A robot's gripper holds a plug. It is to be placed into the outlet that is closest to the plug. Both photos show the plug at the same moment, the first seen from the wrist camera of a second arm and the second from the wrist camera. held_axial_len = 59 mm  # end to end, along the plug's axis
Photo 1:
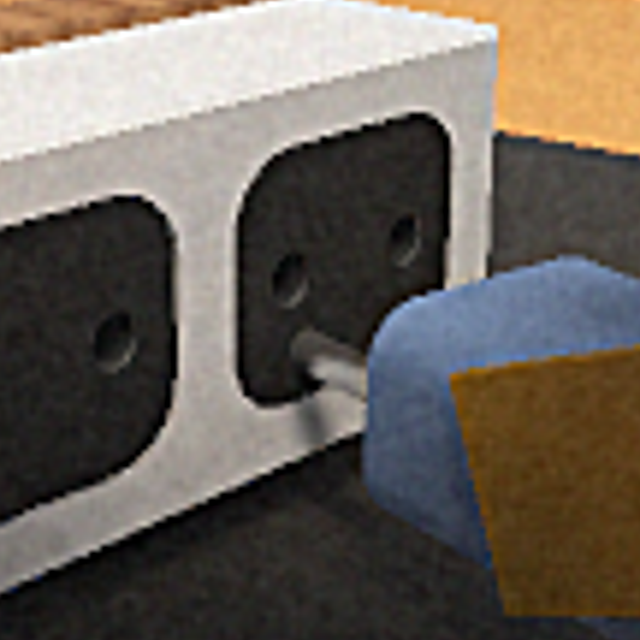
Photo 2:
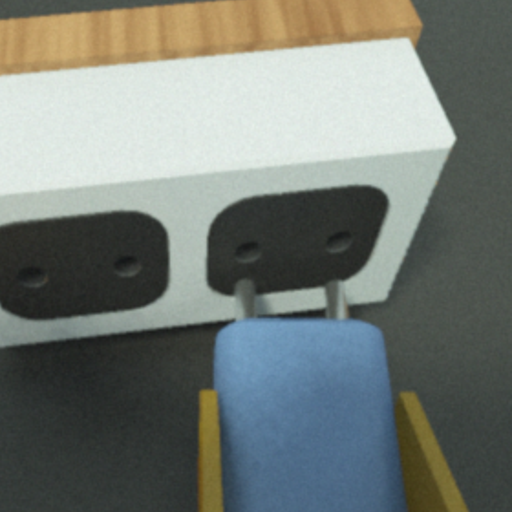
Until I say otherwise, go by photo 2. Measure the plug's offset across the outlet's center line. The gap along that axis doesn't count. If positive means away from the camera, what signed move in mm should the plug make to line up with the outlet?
-6 mm
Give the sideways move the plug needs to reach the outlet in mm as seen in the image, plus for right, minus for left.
+3 mm
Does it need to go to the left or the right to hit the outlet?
right
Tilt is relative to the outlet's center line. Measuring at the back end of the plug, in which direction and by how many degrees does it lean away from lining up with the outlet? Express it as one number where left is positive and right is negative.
+8.9°
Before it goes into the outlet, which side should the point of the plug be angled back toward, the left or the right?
It should be angled back toward the left.
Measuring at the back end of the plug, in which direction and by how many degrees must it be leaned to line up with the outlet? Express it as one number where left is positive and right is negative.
-8.9°
